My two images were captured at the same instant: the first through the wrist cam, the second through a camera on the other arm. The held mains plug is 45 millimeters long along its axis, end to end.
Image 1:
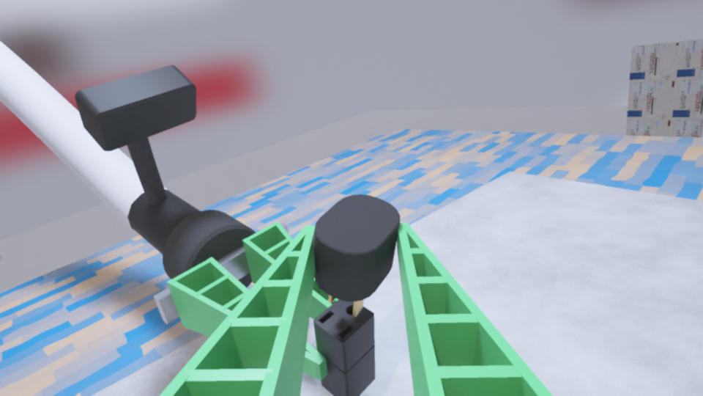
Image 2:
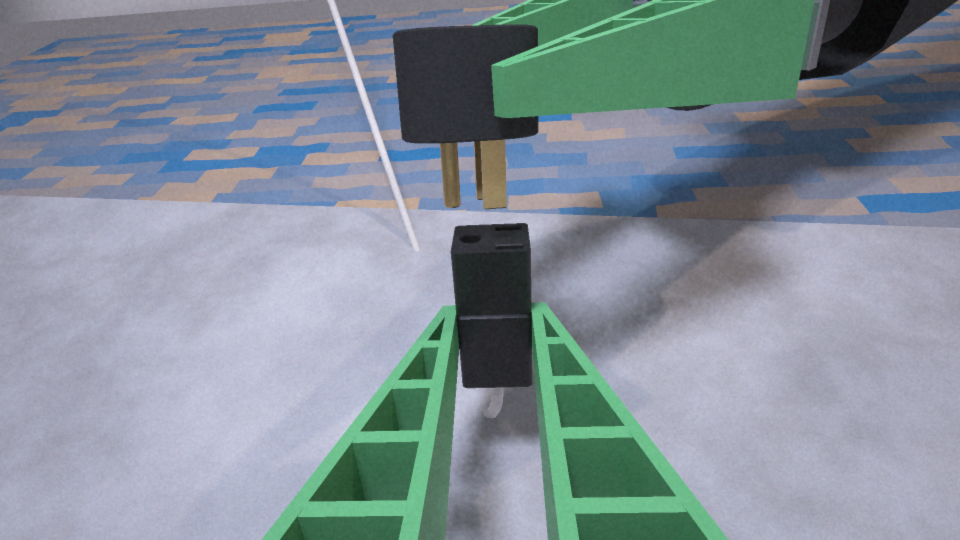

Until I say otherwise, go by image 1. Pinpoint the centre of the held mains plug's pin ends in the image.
(351, 297)
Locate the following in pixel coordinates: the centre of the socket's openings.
(343, 317)
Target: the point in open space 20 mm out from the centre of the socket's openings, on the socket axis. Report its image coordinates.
(341, 284)
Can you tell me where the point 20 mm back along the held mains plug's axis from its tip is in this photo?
(354, 266)
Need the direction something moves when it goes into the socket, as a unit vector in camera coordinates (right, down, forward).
[0.04, 0.86, 0.51]
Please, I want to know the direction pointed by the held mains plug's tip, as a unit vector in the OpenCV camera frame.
[-0.06, 0.80, 0.59]
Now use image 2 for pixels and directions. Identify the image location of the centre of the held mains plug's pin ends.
(473, 205)
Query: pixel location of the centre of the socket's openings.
(490, 237)
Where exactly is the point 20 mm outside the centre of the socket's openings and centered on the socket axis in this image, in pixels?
(487, 170)
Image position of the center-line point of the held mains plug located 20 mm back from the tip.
(469, 132)
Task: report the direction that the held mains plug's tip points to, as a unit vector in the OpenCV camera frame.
[0.04, 0.94, 0.33]
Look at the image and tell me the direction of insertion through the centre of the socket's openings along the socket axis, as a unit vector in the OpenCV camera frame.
[0.06, 0.88, 0.46]
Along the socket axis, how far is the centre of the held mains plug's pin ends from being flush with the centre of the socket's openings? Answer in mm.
9.8 mm
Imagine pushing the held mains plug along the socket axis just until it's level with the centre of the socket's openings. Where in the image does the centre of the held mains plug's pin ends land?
(475, 236)
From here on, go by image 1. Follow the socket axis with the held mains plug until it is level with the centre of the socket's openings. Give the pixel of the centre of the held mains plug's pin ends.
(352, 312)
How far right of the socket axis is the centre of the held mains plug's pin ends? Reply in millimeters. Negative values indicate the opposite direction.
4.1
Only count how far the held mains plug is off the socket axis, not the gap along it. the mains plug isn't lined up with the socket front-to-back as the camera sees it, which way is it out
back, away from the camera
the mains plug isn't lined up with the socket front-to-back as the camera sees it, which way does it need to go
forward, toward the camera
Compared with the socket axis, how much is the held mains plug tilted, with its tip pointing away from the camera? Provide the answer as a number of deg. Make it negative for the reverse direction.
6
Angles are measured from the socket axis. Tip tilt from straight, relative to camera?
6° away from the camera.
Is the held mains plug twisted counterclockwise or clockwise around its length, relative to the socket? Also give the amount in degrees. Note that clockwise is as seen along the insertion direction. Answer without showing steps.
11 degrees counterclockwise
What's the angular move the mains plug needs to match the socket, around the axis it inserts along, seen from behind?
11 degrees clockwise
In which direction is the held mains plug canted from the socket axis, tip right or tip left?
left
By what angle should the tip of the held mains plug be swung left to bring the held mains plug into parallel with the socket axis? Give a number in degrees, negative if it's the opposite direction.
-5
